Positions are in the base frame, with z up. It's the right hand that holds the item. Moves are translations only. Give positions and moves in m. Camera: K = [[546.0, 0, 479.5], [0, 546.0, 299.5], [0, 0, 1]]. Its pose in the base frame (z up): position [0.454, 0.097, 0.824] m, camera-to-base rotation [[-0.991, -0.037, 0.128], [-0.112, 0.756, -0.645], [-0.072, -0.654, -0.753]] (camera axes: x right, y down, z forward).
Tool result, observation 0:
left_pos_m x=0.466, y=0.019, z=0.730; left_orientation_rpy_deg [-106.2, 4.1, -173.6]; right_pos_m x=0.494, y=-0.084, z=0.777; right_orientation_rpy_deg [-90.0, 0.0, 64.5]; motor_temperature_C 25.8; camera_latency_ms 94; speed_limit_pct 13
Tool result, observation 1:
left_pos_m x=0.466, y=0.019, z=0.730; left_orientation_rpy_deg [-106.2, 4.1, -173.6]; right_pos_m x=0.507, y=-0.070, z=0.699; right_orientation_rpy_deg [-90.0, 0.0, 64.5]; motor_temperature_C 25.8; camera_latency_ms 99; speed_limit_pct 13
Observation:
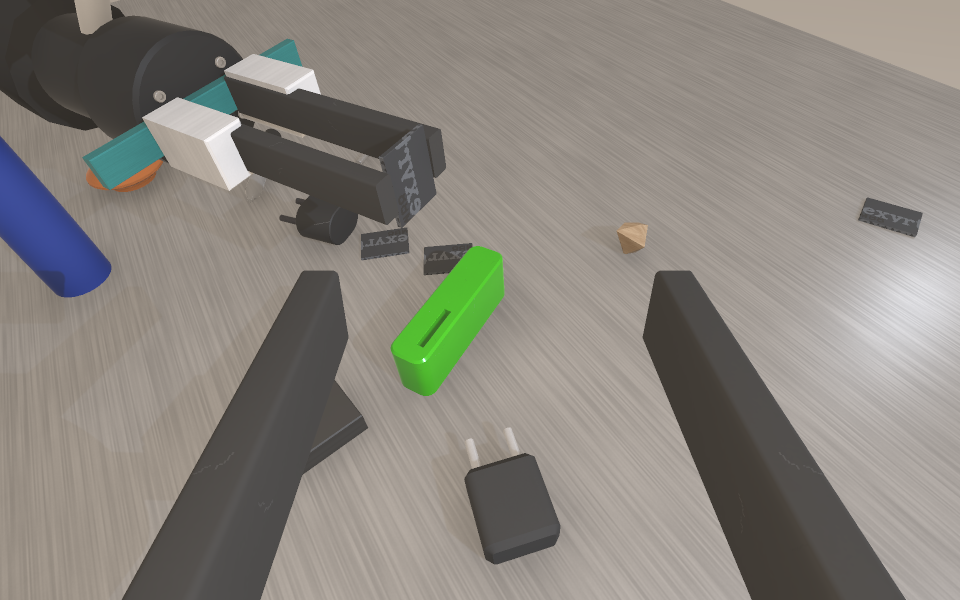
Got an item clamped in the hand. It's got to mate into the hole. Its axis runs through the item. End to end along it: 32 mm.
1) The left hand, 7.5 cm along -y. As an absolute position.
x=0.466, y=-0.056, z=0.730
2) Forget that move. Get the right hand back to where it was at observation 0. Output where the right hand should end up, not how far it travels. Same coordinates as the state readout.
x=0.494, y=-0.084, z=0.777
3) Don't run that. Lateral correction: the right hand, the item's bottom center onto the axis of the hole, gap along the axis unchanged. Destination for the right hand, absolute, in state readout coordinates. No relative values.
x=0.511, y=-0.069, z=0.699
